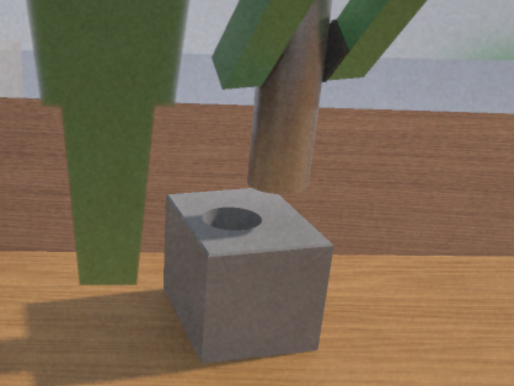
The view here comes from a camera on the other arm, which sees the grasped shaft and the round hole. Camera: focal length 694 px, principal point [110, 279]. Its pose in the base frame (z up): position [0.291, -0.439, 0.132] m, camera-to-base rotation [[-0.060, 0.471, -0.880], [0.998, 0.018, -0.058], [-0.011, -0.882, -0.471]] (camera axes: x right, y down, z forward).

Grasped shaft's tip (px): [277, 183]
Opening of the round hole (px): [232, 218]
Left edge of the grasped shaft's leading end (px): [247, 181]
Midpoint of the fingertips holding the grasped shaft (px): [287, 69]
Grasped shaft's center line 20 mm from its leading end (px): [284, 122]
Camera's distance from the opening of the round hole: 23.7 cm
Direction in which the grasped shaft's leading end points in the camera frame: [0.01, 0.88, 0.47]
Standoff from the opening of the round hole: 12.8 mm
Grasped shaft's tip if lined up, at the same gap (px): [234, 182]
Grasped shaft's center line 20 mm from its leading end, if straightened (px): [284, 122]
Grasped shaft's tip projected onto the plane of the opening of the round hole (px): [273, 219]

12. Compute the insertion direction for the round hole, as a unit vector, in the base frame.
[0.00, 0.00, -1.00]

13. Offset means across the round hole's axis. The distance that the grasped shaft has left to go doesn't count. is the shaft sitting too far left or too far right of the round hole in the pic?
too far right

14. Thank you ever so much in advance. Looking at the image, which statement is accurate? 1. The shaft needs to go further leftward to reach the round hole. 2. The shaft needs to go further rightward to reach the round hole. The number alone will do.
1

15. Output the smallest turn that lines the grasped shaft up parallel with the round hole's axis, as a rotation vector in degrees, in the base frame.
[0, 0, 0]

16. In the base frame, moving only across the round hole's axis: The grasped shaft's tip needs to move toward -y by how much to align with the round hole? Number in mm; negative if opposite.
13.7

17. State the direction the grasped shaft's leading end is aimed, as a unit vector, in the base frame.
[0.00, 0.00, -1.00]

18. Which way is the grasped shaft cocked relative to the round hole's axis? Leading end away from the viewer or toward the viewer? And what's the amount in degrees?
0°

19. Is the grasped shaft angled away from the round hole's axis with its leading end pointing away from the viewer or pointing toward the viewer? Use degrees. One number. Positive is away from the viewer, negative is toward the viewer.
0

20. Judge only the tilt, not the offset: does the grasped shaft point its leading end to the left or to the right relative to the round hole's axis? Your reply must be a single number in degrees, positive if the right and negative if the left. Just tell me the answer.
0
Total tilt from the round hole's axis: 0°
